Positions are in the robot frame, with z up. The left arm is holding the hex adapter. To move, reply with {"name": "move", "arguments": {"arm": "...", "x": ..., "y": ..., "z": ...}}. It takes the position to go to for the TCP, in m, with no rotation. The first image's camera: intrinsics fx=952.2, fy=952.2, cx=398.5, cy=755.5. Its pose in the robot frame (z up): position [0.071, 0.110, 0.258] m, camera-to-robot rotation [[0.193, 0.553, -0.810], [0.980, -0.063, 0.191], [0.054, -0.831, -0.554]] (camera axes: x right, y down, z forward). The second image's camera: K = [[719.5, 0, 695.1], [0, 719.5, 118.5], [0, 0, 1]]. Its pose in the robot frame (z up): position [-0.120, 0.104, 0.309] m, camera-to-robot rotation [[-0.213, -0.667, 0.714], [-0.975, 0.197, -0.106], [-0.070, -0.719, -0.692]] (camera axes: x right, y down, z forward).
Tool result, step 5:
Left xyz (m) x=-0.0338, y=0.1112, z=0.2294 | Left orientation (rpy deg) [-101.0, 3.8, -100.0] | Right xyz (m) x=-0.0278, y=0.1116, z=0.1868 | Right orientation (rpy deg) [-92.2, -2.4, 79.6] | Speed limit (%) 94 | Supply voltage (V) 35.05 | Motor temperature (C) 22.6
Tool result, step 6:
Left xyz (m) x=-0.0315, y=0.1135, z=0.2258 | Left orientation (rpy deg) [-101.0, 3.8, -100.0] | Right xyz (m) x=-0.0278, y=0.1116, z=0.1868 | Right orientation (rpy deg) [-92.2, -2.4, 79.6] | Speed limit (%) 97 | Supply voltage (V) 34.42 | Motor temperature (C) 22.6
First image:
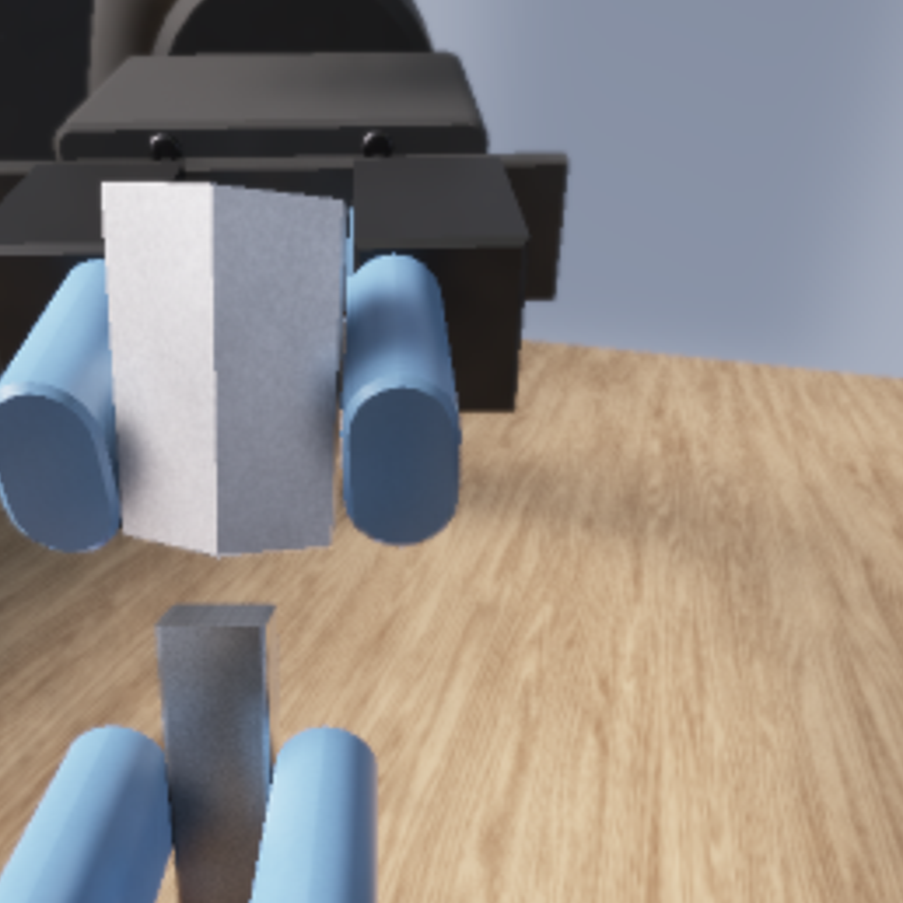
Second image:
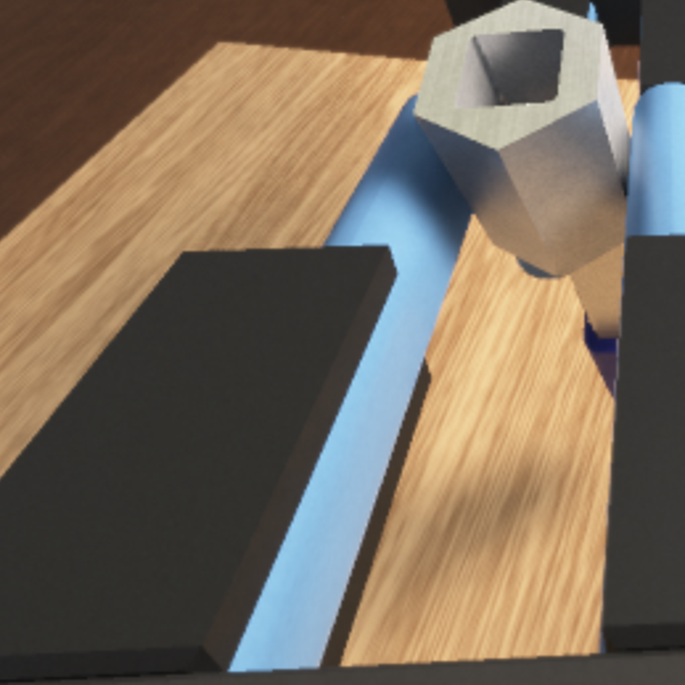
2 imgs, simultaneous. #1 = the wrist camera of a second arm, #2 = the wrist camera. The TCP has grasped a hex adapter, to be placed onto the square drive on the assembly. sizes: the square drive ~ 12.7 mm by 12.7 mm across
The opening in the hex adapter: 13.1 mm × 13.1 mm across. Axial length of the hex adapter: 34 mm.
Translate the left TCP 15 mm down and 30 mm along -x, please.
{"name": "move", "arguments": {"arm": "left", "x": -0.0615, "y": 0.1135, "z": 0.2108}}
